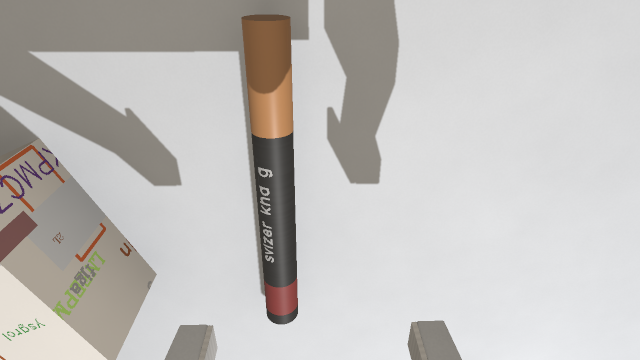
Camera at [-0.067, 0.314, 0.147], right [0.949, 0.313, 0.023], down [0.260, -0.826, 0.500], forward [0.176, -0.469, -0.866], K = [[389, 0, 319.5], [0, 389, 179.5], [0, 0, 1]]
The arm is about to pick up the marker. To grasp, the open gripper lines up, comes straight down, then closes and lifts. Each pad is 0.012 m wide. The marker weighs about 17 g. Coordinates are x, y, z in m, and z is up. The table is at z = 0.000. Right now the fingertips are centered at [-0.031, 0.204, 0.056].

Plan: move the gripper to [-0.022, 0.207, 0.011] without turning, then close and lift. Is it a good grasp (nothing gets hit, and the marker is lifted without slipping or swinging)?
No
